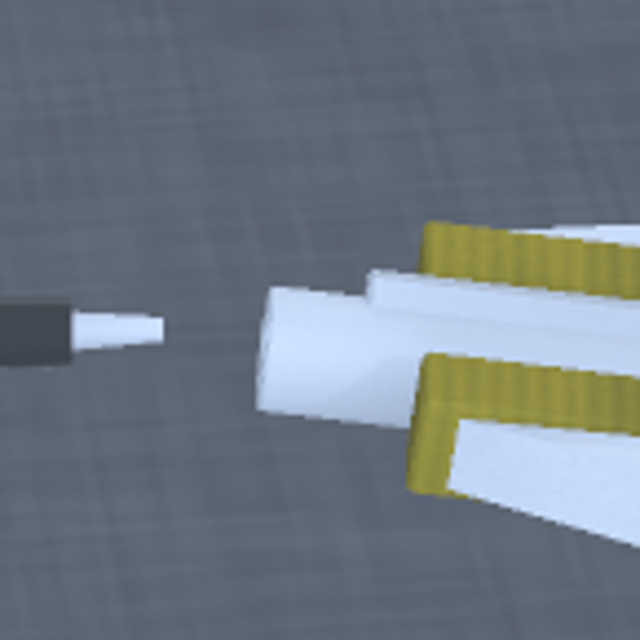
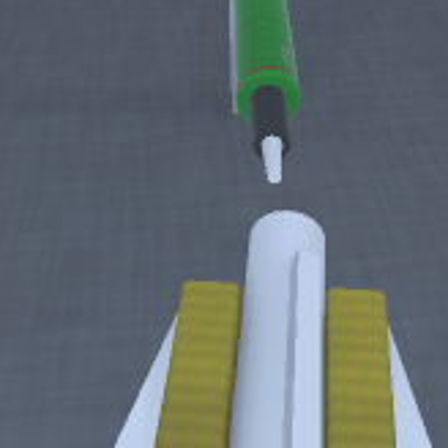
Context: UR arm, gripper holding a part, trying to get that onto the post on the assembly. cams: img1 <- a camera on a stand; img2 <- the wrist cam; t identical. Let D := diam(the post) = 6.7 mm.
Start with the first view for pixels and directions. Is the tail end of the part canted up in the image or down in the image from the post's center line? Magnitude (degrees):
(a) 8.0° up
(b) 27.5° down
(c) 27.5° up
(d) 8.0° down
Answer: d
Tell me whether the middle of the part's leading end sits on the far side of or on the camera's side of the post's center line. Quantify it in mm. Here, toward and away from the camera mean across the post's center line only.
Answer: 3.2 mm to the far side
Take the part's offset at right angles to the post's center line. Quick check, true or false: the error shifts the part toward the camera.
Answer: False
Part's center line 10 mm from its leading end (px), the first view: [378, 361]
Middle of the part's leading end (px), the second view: [287, 239]
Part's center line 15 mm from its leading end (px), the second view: [282, 335]
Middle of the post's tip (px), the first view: [163, 329]
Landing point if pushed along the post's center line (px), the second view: [283, 196]
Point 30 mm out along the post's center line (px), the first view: [514, 321]
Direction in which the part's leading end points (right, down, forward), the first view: [-0.99, -0.12, 0.05]
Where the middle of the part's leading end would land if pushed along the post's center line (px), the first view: [161, 350]
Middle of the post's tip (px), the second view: [274, 177]
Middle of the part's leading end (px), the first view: [262, 347]
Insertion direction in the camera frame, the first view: [-1.00, 0.02, 0.01]
